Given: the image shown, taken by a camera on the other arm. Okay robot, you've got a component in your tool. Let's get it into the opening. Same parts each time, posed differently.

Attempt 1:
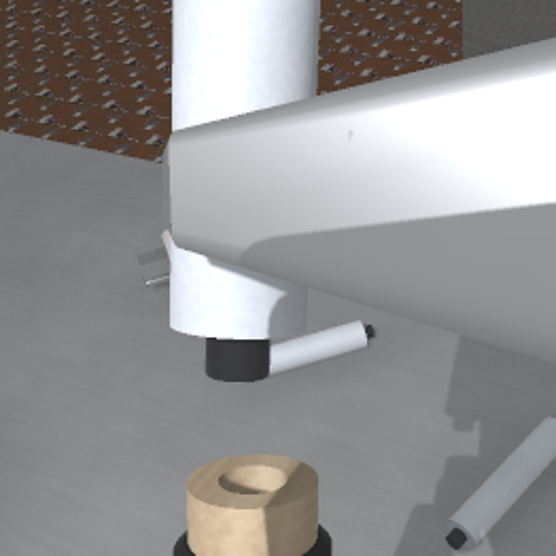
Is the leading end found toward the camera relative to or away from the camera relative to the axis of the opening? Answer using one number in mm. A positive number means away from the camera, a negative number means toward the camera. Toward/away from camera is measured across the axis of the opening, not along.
4.2
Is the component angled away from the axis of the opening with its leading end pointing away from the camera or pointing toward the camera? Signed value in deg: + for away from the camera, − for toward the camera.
-2
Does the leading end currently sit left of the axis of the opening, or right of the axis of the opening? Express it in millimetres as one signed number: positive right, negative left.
-1.4
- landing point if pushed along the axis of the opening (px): [239, 463]
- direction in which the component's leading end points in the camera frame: [-0.06, 0.98, 0.18]
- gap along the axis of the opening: 9.5 mm

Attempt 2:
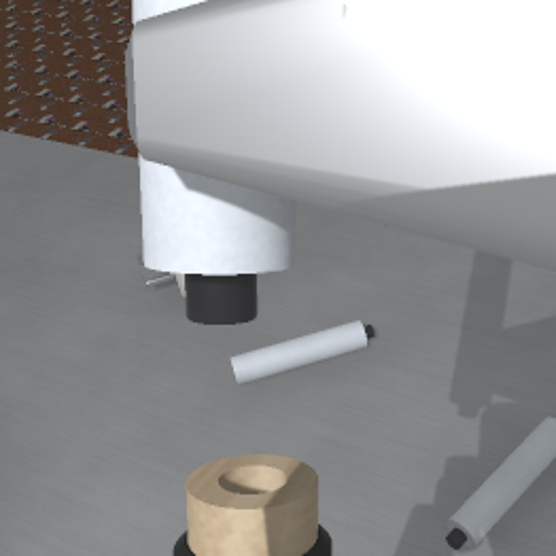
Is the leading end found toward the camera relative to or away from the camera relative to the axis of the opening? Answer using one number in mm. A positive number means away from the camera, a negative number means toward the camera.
-1.0
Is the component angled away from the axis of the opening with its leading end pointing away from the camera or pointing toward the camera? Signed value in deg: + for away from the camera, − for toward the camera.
0
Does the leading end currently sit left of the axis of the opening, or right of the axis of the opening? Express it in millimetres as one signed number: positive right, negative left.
-2.6
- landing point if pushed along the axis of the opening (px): [225, 484]
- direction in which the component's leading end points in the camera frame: [-0.02, 0.97, 0.23]
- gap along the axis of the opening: 16.4 mm

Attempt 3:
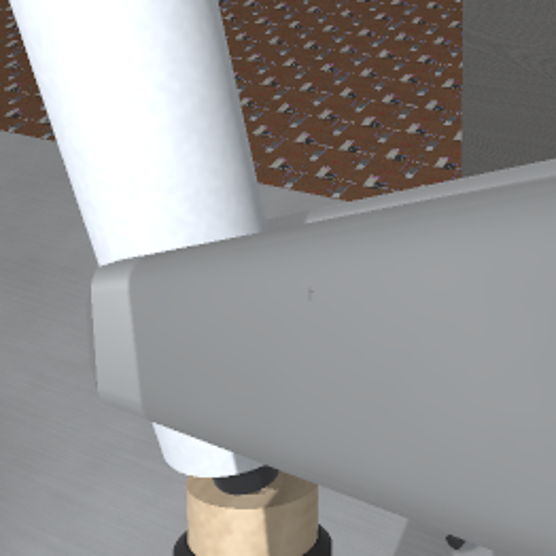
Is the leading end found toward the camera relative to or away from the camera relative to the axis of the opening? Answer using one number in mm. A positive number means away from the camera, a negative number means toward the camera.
-3.1
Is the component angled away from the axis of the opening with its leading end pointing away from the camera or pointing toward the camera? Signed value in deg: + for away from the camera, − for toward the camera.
13
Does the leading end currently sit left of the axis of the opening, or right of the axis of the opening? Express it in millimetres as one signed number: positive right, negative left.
-0.5
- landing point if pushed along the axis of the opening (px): [248, 493]
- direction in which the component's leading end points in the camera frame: [0.14, 0.88, 0.46]
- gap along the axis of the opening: 2.0 mm

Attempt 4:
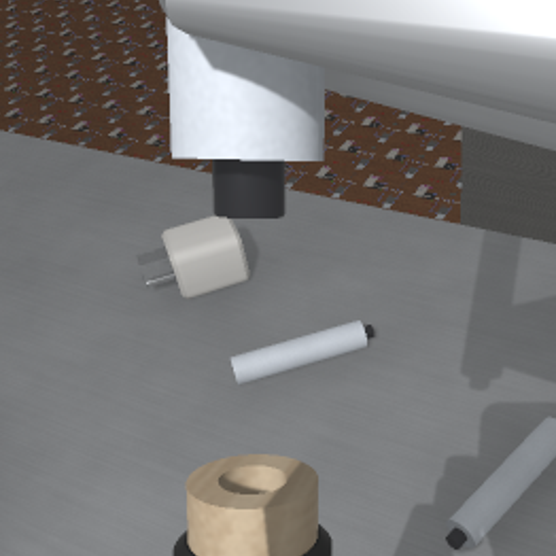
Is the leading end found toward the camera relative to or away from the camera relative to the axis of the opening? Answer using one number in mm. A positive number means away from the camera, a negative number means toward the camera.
0.0
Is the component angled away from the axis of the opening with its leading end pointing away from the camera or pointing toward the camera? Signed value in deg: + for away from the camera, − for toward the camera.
0
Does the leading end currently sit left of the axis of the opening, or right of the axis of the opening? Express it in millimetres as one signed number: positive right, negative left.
0.0
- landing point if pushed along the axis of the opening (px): [252, 479]
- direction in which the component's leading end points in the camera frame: [-0.02, 0.97, 0.23]
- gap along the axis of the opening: 25.6 mm

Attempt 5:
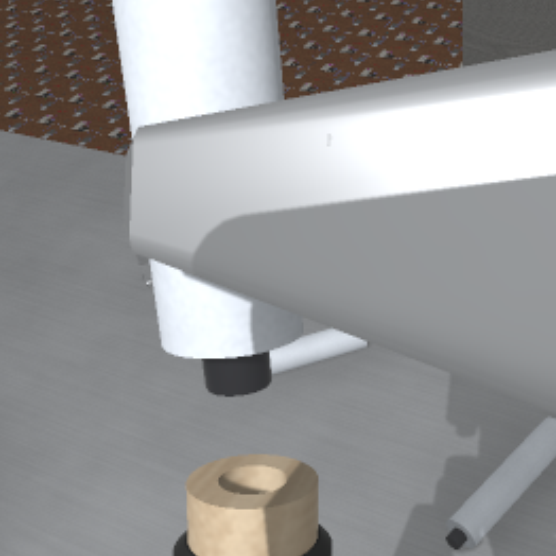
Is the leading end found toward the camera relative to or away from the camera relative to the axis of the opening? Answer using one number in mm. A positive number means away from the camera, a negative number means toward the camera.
1.5
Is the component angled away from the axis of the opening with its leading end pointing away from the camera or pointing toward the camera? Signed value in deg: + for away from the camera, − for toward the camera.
3
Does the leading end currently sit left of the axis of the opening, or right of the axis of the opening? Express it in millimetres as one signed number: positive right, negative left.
-1.2
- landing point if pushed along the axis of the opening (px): [240, 473]
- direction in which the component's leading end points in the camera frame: [0.06, 0.95, 0.29]
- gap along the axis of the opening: 9.3 mm

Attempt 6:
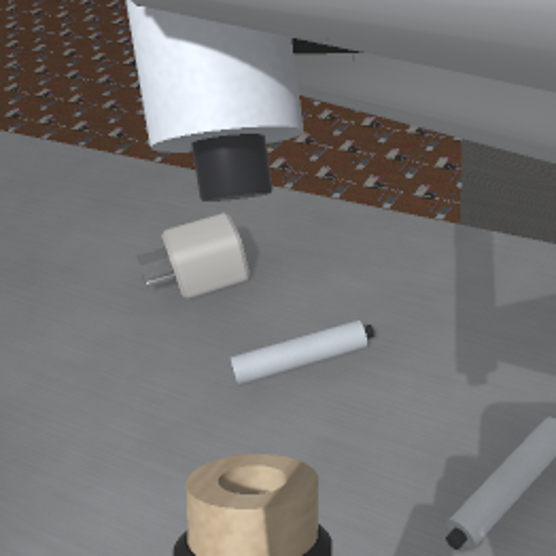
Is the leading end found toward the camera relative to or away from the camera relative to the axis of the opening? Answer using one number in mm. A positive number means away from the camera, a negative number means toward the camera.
-0.8
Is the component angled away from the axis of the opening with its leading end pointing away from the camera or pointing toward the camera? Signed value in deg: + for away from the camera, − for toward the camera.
-6
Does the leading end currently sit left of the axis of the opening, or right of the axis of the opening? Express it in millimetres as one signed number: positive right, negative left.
-1.1
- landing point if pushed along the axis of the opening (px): [241, 483]
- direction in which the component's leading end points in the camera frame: [0.13, 0.98, 0.15]
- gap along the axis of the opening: 27.3 mm

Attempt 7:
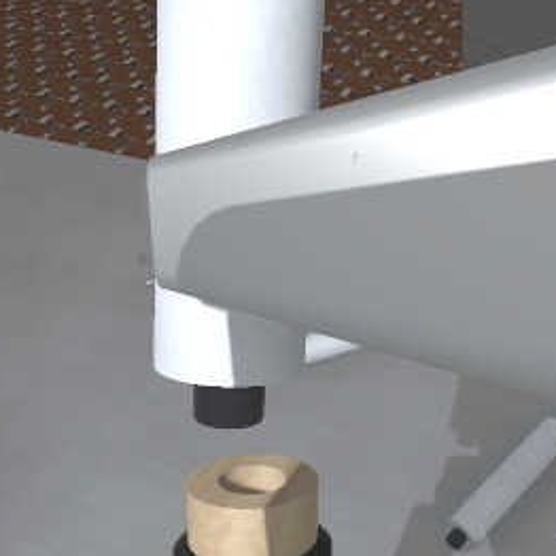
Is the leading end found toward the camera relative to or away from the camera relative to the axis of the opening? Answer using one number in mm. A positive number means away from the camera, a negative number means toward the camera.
-3.0
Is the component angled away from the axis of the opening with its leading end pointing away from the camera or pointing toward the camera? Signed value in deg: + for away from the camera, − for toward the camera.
0
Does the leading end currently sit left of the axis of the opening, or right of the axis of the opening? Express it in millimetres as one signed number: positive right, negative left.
-2.2
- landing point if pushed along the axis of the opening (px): [230, 493]
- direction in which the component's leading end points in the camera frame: [-0.07, 0.97, 0.22]
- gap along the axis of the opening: 7.5 mm

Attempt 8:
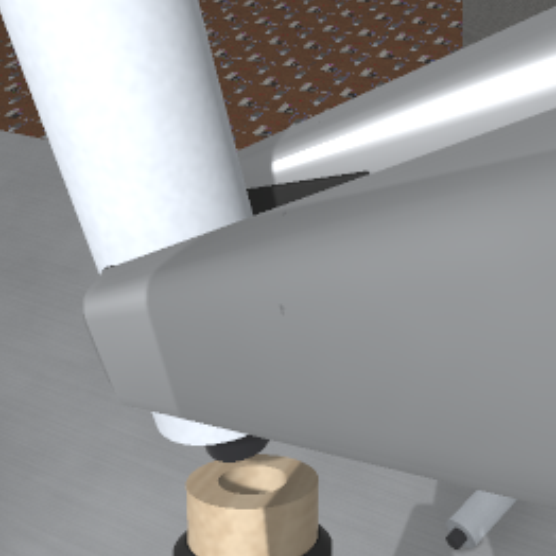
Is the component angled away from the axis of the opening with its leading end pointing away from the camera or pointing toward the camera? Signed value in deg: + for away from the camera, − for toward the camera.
14
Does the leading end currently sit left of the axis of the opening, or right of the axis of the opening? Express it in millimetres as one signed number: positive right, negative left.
-1.2
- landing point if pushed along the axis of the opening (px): [240, 479]
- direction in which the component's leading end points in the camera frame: [0.16, 0.86, 0.49]
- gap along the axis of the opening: 3.9 mm
